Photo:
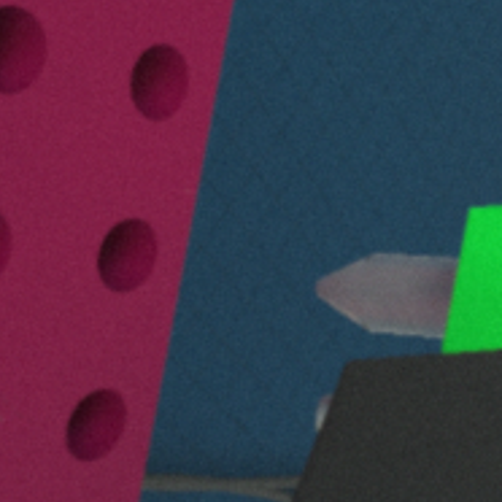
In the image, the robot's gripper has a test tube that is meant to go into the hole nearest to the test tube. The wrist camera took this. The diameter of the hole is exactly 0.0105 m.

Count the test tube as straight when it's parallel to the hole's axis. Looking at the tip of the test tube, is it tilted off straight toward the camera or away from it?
Away

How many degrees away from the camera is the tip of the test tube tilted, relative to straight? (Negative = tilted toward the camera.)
5°

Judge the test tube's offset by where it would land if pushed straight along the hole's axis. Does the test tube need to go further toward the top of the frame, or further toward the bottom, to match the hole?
Further toward the bottom

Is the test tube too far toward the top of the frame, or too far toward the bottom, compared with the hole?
Too far toward the top

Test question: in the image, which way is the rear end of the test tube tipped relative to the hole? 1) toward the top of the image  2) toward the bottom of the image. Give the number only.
1

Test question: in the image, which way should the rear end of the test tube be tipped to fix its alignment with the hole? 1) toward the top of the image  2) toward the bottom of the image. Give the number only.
2

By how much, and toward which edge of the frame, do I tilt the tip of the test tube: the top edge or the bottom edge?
9° toward the top edge

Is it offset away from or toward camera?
Away
